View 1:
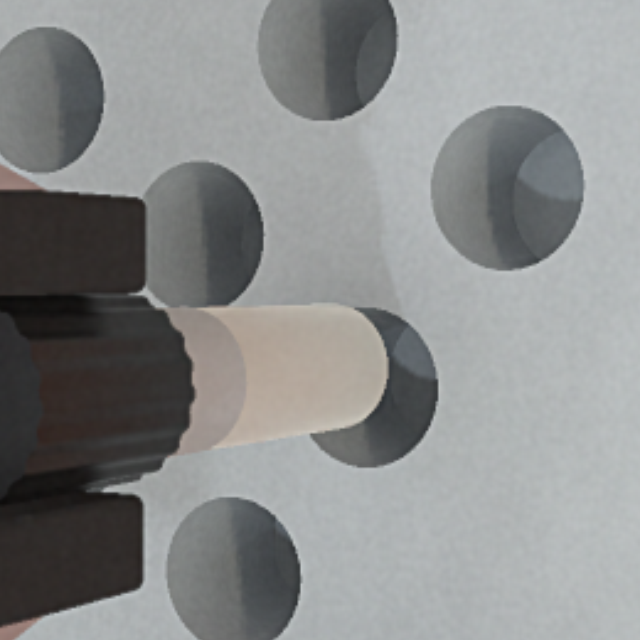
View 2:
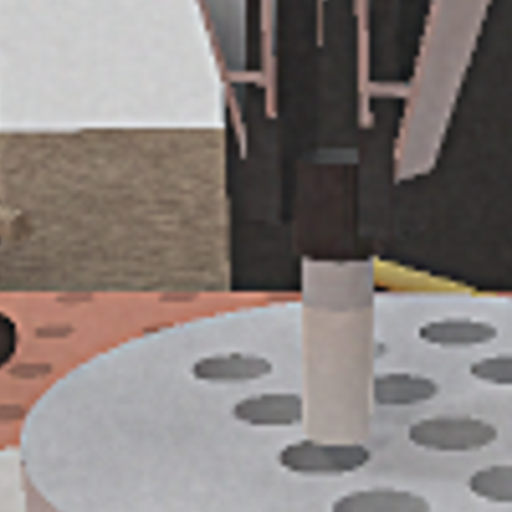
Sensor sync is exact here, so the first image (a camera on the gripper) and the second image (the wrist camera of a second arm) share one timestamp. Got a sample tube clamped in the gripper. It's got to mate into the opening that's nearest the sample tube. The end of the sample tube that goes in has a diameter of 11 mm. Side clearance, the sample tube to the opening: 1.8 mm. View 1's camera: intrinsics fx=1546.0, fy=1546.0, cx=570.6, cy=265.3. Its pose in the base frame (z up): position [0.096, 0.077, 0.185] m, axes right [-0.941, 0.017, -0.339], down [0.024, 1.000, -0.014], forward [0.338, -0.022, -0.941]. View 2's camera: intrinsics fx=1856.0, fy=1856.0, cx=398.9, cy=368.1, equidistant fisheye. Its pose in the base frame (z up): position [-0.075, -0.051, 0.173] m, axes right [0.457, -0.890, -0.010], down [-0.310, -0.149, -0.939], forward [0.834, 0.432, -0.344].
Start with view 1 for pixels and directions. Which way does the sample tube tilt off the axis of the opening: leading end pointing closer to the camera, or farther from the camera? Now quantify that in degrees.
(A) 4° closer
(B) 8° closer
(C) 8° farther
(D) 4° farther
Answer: A
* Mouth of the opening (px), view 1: (365, 387)
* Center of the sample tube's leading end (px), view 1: (339, 365)
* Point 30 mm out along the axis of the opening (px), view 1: (173, 412)
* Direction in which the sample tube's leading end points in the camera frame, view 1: [0.40, 0.01, 0.92]
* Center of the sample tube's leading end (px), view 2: (337, 435)
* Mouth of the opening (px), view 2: (324, 456)
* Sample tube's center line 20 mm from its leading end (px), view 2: (338, 313)
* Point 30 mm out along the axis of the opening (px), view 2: (319, 275)
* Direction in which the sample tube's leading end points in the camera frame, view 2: [-0.02, 0.96, 0.29]
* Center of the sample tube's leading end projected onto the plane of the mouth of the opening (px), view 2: (337, 457)
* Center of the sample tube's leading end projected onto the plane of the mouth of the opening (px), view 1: (358, 364)
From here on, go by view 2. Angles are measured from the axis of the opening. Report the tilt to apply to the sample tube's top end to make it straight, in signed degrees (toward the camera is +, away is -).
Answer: +3°
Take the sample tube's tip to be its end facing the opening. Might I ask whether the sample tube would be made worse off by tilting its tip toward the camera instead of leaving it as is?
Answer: Yes
